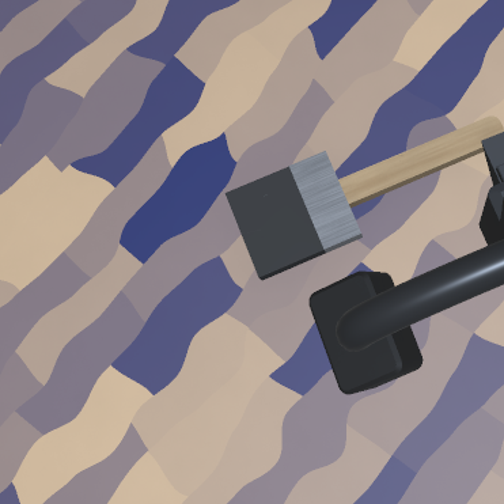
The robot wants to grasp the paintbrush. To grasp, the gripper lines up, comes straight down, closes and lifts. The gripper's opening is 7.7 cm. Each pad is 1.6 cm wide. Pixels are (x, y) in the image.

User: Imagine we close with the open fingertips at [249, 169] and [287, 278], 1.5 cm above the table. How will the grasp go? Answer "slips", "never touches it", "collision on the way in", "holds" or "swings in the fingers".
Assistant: never touches it
